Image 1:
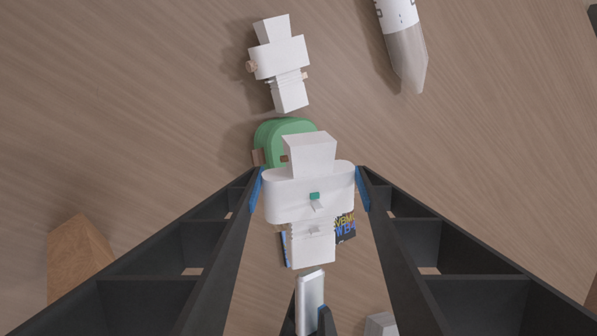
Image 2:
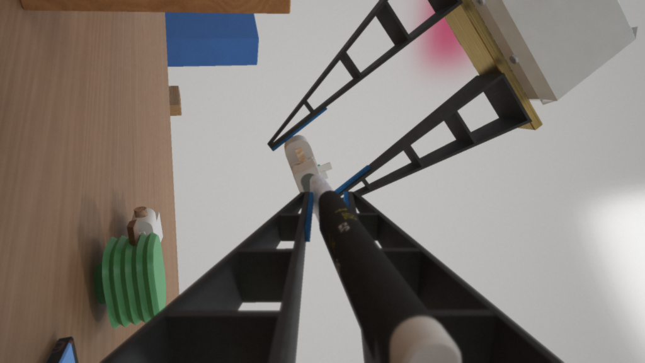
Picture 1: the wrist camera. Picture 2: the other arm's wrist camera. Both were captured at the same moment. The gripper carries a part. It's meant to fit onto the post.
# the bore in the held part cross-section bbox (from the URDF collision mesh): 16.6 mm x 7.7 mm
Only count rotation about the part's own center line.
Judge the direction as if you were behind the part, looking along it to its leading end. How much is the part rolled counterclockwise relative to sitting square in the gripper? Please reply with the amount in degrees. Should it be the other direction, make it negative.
17
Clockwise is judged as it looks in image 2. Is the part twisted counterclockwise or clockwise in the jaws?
clockwise
